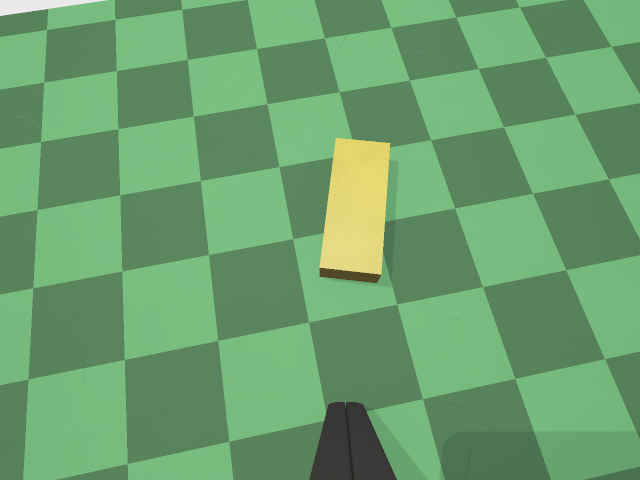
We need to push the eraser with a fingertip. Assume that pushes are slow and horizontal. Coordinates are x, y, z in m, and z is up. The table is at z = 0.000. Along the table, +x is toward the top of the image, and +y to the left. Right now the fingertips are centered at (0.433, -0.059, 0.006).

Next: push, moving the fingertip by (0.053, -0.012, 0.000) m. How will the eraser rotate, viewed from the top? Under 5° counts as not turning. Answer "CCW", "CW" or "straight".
CCW
